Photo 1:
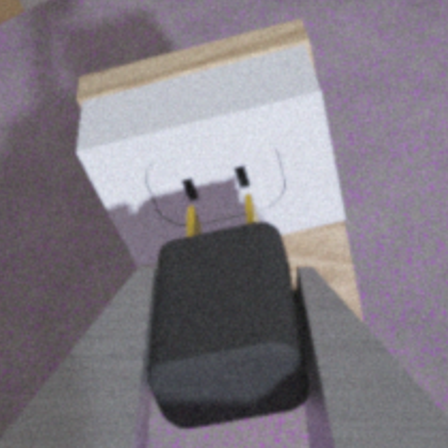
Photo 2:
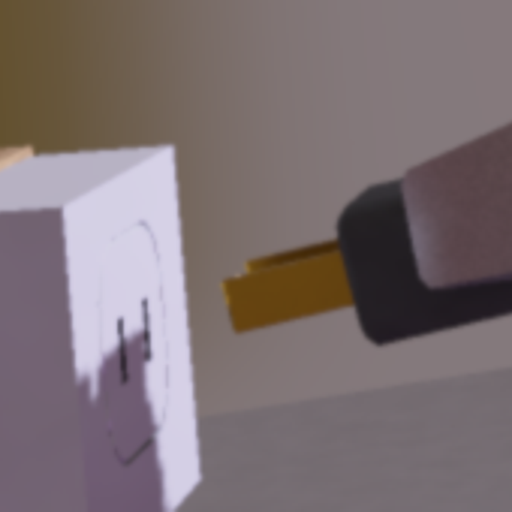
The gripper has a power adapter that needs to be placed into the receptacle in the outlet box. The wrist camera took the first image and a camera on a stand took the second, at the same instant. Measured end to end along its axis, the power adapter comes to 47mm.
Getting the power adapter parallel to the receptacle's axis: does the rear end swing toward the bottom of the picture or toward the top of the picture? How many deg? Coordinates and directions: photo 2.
Down, 9°
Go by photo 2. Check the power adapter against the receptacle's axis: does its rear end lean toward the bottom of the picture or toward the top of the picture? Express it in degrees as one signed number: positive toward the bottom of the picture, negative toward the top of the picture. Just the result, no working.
-9
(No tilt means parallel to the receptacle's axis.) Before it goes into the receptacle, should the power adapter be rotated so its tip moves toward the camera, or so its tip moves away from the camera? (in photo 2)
It should be rotated so its tip moves toward the camera.
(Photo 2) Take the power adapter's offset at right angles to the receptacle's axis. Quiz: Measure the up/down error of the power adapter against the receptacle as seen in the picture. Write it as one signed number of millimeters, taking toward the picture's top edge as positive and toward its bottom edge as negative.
+4.2 mm
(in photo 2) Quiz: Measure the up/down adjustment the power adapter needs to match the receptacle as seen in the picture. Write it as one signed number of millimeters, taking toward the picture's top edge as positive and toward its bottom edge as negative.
-4.2 mm
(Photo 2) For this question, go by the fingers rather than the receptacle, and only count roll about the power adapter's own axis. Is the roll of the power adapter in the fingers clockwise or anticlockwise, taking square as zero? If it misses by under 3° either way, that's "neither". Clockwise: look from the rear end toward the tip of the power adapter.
Anticlockwise
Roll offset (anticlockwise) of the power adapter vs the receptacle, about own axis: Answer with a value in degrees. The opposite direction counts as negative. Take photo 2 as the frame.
1
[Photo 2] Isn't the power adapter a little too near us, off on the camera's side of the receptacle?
No
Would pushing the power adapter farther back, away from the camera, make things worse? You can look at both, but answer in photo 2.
Yes
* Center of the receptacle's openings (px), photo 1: (216, 183)
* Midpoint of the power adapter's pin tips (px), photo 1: (222, 210)
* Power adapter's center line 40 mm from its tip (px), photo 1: (227, 358)
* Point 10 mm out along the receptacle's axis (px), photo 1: (220, 214)
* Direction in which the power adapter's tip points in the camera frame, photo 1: [0.00, -0.50, 0.87]
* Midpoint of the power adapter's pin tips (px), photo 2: (239, 296)
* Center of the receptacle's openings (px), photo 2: (134, 340)
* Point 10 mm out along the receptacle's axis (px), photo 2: (218, 334)
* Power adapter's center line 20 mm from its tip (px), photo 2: (402, 257)
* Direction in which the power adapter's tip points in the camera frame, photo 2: [-0.96, 0.26, 0.13]
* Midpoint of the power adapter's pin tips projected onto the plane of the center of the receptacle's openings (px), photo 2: (134, 304)
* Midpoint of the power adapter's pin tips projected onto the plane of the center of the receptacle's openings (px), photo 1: (218, 170)
